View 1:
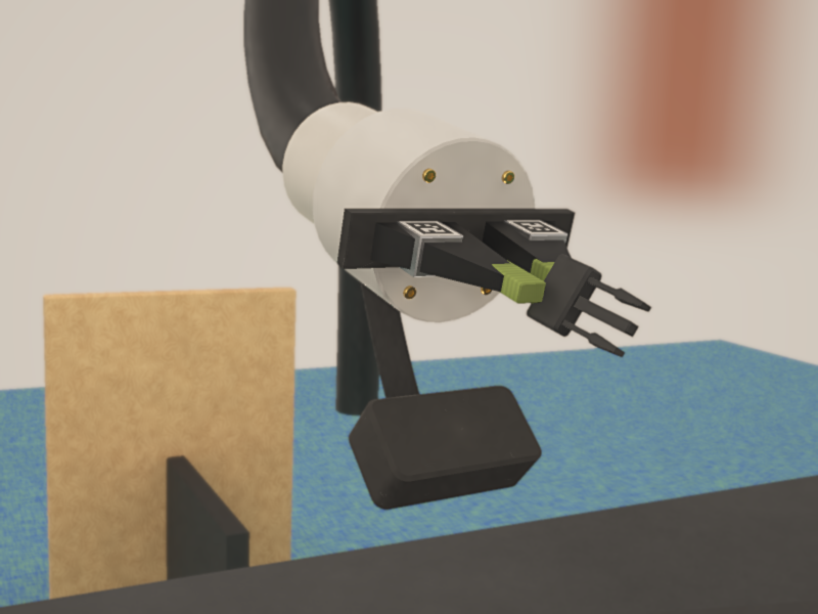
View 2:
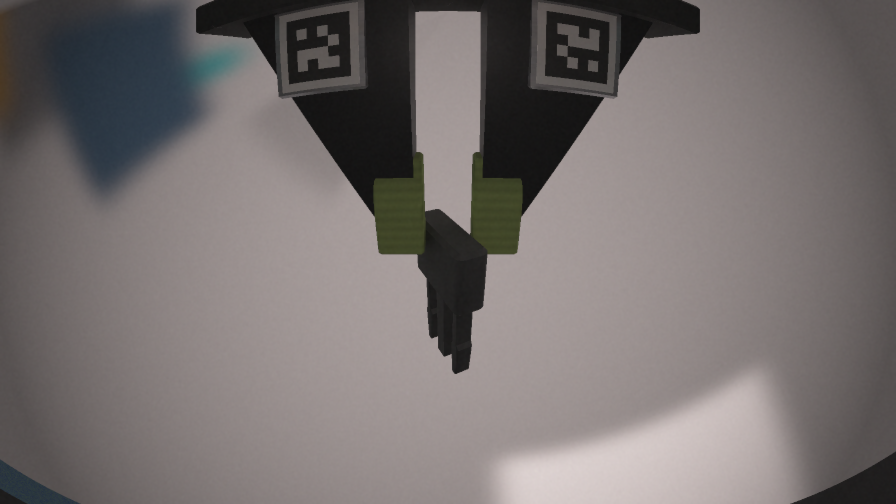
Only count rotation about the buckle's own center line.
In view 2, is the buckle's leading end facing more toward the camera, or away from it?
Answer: away
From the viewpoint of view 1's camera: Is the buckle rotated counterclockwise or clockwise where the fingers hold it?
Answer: clockwise
